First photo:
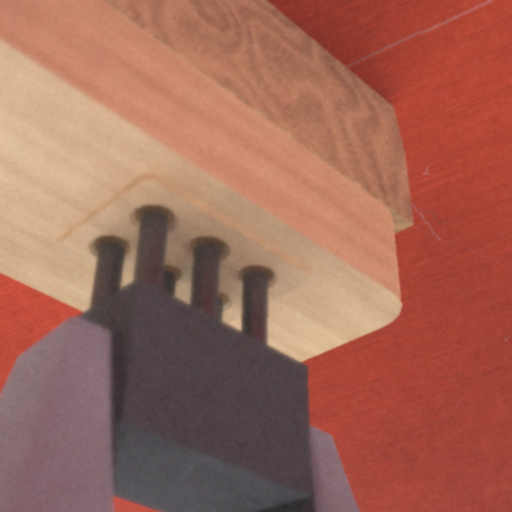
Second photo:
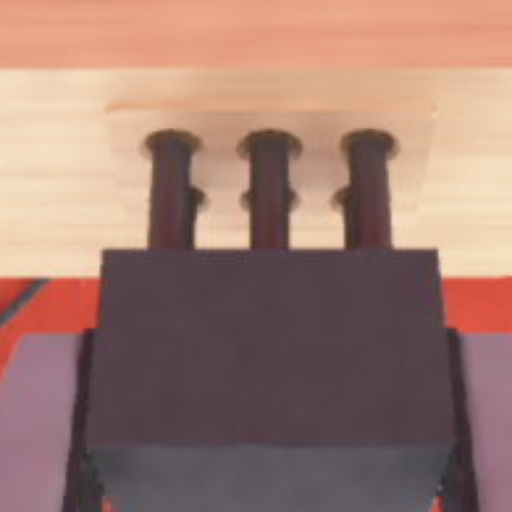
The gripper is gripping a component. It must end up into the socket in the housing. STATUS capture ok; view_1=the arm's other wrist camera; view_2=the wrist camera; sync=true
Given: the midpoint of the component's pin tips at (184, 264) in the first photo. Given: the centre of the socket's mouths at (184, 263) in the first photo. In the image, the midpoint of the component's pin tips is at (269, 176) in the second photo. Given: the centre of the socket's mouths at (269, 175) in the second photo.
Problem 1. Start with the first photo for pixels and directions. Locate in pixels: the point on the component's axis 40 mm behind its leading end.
(168, 477)
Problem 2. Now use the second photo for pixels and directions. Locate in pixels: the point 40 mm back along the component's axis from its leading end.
(270, 482)
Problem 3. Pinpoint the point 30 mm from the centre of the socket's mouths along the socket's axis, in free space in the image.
(270, 395)
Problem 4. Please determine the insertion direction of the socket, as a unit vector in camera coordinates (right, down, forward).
[0.00, -0.84, 0.54]
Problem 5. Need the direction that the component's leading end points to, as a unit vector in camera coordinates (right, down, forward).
[0.00, -0.84, 0.53]
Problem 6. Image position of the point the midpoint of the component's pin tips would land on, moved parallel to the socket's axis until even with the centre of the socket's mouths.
(269, 175)
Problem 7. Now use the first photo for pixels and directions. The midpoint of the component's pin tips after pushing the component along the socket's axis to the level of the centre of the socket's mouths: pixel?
(184, 263)
